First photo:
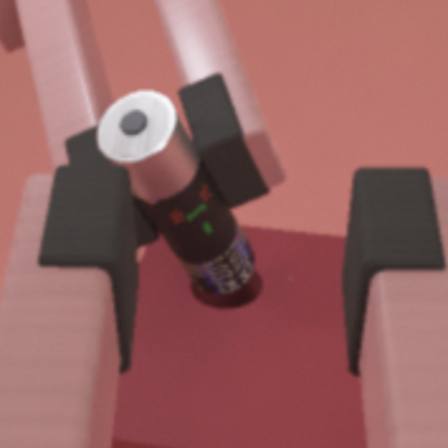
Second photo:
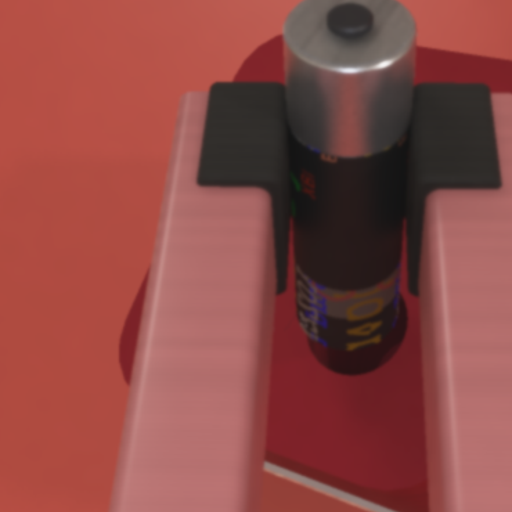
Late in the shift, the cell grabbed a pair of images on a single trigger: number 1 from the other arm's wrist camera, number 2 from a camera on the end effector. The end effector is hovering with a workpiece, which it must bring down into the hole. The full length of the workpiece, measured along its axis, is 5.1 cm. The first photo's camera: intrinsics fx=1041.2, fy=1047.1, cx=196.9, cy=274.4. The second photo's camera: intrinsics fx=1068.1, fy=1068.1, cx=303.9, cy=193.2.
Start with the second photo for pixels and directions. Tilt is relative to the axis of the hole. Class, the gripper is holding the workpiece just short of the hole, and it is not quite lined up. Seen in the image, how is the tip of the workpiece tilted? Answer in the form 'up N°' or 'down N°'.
down 17°
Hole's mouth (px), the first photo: x=226, y=285
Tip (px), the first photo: x=222, y=264
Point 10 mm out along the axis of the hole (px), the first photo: x=225, y=247
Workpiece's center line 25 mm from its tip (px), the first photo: x=183, y=202
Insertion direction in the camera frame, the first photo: [0.05, 0.77, 0.64]
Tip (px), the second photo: x=347, y=309
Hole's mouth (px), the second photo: x=356, y=322
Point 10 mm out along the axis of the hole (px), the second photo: x=332, y=300
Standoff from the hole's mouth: 0.57 cm
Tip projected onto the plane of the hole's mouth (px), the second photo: x=360, y=322
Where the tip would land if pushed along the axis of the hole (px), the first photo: x=223, y=285

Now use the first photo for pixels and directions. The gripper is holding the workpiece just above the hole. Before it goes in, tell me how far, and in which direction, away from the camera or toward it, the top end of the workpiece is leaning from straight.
21 degrees, toward the camera

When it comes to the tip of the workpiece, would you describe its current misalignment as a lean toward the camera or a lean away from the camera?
Away
